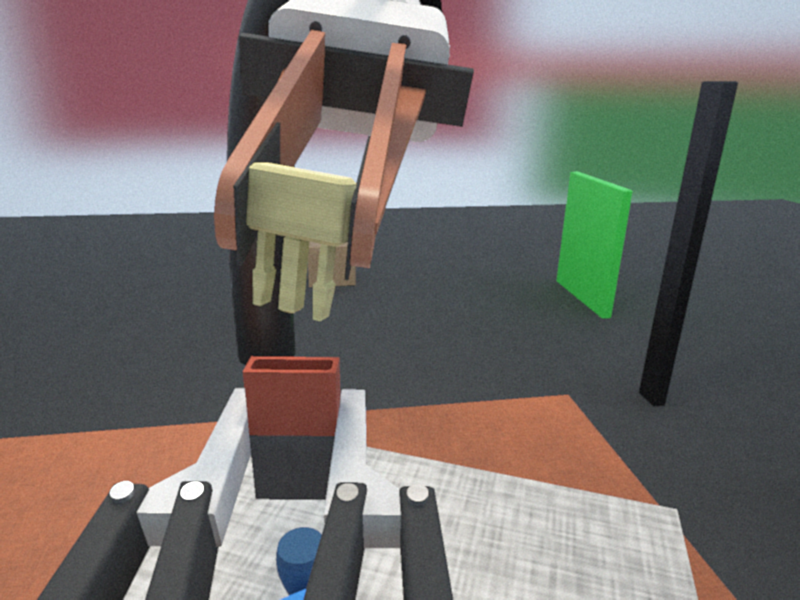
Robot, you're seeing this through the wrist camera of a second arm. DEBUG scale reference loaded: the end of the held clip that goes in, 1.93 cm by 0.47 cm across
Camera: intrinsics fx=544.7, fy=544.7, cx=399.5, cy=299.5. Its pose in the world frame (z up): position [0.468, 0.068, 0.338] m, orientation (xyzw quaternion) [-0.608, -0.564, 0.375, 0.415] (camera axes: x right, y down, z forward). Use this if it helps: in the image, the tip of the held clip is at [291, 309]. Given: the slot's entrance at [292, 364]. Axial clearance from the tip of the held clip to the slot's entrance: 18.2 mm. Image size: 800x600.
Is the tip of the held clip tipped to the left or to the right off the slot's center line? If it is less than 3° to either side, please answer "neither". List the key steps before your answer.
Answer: Tip at [291, 309]
30 mm back along its center line: [302, 178]
If it were straight, that would be at [282, 178]
The difference has a component of 19.4 px to the right
At about 4.76 px/mm, that's 19.4 / 4.76 = 4.1 mm
Its rear end leans asin(4.1 / 30) = 8° that way, so its tip points to the left
Answer: Left
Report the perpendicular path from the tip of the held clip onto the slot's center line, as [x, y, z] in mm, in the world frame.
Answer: [-8.2, -1.6, -0.3]
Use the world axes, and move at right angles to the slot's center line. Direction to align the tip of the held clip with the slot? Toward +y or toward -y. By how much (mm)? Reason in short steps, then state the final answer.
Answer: Move to the right ≈ -0.5 mm, along [-0.13, 0.99, -0.01]
Move away from the viewer ≈ 8.3 mm, along [-0.99, -0.13, -0.03]
y: -0.5 × 0.99 + 8.3 × -0.13 = -1.6 mm
Answer: -y, 1.6 mm
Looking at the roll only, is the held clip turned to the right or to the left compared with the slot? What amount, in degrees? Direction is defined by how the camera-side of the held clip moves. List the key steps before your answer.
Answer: Across its tip, its midline runs from [258, 301] to [324, 318]
Matched to the slot, that would run from [253, 304] to [328, 314]
So it's rolled about 19° to the left
Answer: Left, 19°
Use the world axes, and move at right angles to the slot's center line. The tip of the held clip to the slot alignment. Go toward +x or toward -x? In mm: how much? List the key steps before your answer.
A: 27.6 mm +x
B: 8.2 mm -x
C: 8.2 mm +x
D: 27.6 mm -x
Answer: Move to the right ≈ -0.5 mm, along [-0.13, 0.99, -0.01]
Move away from the viewer ≈ 8.3 mm, along [-0.99, -0.13, -0.03]
x: -0.5 × -0.13 + 8.3 × -0.99 = -8.2 mm
Answer: B
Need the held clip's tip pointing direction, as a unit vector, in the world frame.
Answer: [0.07, -0.13, -0.99]
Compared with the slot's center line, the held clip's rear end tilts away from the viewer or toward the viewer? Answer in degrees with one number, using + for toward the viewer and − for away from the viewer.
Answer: -1
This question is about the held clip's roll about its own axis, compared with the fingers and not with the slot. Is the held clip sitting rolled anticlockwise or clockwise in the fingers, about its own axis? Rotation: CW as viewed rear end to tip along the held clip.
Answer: Clockwise
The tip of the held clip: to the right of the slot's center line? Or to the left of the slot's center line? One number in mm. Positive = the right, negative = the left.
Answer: 0.5
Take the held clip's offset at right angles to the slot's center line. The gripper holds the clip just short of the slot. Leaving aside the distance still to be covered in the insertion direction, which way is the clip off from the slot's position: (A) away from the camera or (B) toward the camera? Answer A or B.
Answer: B
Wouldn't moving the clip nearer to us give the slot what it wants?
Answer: No
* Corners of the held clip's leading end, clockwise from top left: [253, 303], [264, 299], [329, 315], [320, 321]
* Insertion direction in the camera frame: [-0.01, 0.94, 0.34]
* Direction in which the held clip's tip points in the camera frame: [-0.14, 0.95, 0.29]
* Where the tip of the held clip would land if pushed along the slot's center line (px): [295, 379]
